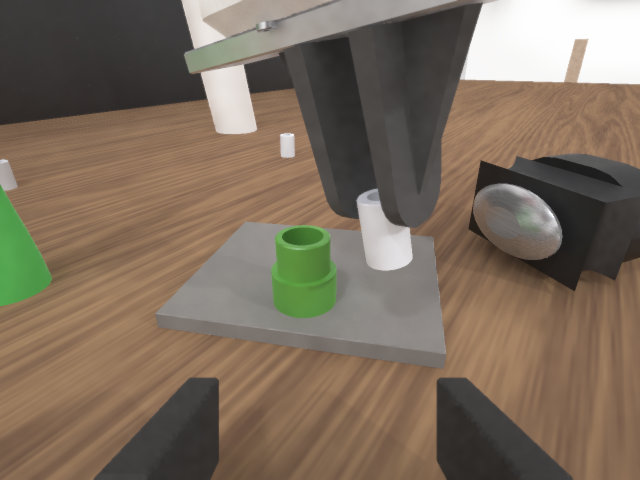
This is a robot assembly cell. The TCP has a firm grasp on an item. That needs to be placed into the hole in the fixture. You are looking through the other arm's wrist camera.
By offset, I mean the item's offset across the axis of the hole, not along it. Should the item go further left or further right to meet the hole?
left
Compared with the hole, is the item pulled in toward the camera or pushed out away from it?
Pulled in
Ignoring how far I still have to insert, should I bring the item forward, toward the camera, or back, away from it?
I should bring it back.
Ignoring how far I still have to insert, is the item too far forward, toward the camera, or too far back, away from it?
It's too far forward.
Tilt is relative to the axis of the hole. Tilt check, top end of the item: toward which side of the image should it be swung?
Right
